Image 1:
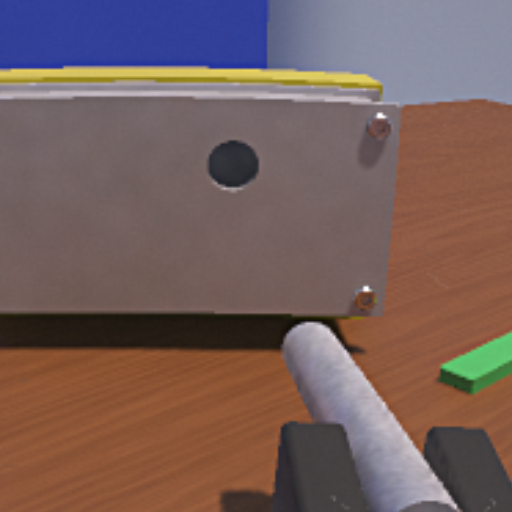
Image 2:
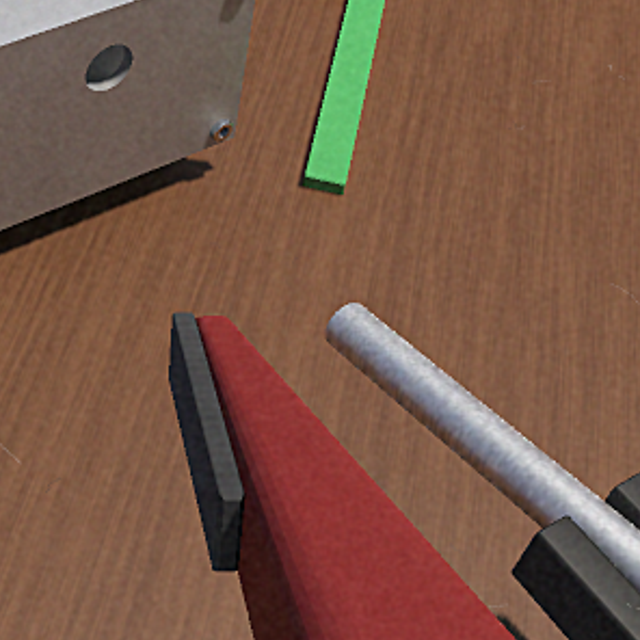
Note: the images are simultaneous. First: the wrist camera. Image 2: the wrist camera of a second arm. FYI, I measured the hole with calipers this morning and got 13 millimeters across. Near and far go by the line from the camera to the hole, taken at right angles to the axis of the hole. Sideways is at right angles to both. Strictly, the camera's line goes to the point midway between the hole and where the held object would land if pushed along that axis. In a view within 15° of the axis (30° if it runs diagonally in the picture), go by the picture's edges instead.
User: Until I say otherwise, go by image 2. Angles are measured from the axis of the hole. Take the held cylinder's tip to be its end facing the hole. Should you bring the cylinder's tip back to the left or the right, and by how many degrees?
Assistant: The right, 5.1°
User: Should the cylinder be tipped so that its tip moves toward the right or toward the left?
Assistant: Its tip should move toward the right.
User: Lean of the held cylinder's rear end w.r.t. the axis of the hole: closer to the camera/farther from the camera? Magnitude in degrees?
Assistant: 7.3 degrees closer
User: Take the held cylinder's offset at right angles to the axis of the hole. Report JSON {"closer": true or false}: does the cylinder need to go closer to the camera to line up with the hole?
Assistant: {"closer": true}
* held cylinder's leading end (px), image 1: x=310, y=350
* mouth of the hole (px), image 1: x=233, y=165
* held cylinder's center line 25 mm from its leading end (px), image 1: x=333, y=389
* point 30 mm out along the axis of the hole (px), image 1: x=243, y=194
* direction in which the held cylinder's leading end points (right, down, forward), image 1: [0.03, -0.36, 0.93]
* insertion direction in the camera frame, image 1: [0.03, -0.50, 0.87]
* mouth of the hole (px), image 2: x=109, y=67
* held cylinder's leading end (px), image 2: x=344, y=324
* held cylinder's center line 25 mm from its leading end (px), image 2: x=433, y=397
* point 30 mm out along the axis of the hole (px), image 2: x=183, y=142
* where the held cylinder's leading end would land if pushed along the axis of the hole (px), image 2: x=136, y=111
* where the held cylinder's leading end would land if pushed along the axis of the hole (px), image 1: x=266, y=231
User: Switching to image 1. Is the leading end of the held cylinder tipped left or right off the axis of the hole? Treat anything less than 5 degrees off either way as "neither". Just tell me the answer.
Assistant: neither
